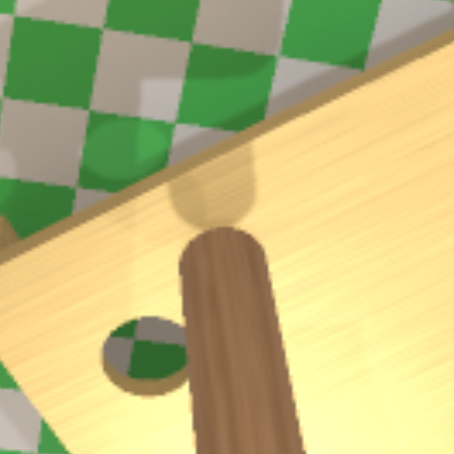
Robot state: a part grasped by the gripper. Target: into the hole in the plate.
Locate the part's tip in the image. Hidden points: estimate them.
x=222, y=259
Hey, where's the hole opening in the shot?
x=149, y=357
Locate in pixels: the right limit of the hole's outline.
x=198, y=353
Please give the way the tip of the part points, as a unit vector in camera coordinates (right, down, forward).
[-0.13, -0.47, 0.87]
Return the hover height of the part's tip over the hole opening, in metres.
0.0055
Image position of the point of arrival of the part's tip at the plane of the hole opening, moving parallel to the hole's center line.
x=219, y=239
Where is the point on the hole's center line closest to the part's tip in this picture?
x=150, y=379
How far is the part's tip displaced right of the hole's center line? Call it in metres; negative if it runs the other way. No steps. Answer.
0.0114
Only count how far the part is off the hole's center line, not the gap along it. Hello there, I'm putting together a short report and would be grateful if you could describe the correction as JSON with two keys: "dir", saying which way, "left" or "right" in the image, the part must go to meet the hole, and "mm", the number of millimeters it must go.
{"dir": "left", "mm": 11.4}
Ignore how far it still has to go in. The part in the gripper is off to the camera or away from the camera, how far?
To the camera, 18.7 mm.
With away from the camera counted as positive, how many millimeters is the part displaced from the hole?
-18.7 mm
